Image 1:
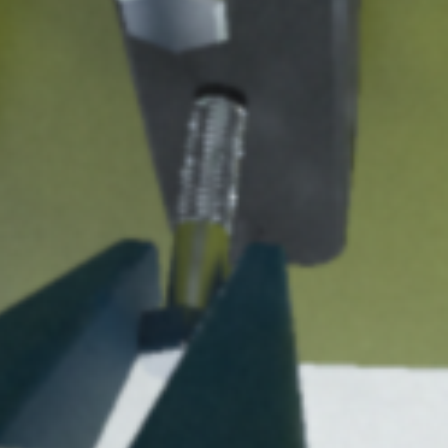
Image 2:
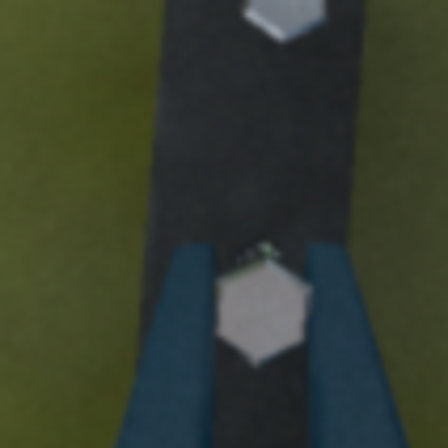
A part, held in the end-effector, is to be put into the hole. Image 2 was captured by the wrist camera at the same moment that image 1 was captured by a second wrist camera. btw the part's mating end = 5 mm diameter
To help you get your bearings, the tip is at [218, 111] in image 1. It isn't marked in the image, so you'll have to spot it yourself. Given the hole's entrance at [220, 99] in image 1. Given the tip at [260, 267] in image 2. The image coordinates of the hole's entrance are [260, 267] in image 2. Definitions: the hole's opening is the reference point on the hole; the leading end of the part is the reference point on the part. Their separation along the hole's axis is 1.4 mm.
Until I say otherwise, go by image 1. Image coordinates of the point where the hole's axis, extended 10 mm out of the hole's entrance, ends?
[204, 193]
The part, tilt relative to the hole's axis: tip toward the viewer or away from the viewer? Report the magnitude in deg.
Away, 3 degrees
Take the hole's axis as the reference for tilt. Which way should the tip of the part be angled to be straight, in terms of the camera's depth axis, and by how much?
Toward the camera, 3°
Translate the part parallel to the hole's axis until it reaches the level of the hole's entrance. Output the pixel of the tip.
[220, 99]
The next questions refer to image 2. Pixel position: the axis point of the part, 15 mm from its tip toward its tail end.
[261, 292]
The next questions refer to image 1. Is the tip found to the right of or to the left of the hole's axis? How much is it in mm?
0.0 mm
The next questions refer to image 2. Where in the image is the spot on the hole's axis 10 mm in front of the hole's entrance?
[264, 278]
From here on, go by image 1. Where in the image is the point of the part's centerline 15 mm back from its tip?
[199, 255]
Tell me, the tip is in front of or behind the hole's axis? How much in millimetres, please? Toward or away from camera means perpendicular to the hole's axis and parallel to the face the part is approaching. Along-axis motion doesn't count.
Behind, 0.1 mm
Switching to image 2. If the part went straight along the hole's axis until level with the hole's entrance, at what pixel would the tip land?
[260, 266]
